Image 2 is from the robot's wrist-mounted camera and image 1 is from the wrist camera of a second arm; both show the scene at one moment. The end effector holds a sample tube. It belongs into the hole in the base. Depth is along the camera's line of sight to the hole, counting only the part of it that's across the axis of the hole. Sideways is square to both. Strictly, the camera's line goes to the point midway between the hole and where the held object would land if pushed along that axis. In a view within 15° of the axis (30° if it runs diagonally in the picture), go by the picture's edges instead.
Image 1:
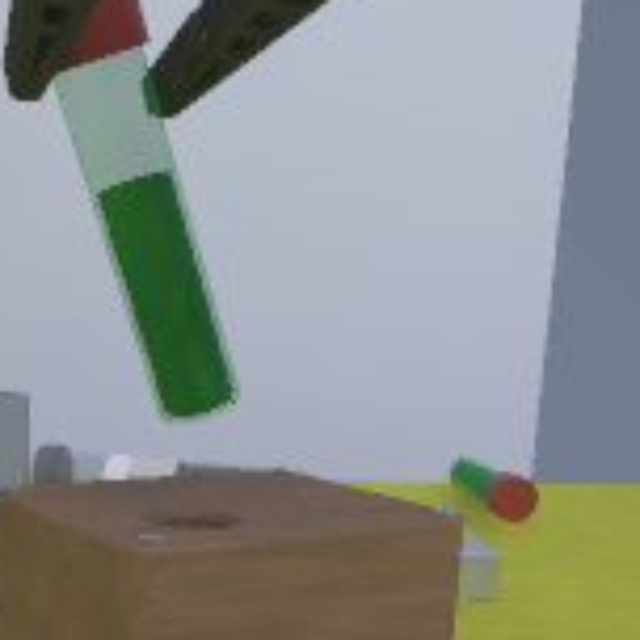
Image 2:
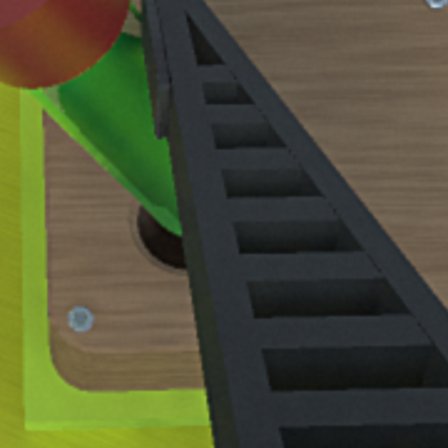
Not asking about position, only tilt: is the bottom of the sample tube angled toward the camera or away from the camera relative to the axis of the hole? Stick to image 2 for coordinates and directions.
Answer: Away
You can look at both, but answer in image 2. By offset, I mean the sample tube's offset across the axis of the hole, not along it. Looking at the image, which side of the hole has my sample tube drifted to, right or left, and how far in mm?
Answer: Right, 1 mm
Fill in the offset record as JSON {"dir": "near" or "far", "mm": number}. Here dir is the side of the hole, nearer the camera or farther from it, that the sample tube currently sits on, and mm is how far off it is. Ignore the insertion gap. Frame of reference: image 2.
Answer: {"dir": "near", "mm": 2}
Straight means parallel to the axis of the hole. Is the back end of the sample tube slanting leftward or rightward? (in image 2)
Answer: It slants leftward.
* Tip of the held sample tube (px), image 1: (201, 408)
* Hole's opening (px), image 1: (191, 518)
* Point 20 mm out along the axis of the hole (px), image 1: (195, 417)
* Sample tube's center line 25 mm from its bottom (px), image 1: (162, 281)
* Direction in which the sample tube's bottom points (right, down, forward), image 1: [0.28, 0.86, 0.43]
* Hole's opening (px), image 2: (185, 220)
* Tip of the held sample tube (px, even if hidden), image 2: (199, 189)
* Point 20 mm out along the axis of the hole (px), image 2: (198, 180)
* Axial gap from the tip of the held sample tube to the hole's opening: 22 mm
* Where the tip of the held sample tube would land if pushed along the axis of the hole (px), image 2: (185, 232)
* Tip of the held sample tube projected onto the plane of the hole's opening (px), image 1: (197, 520)
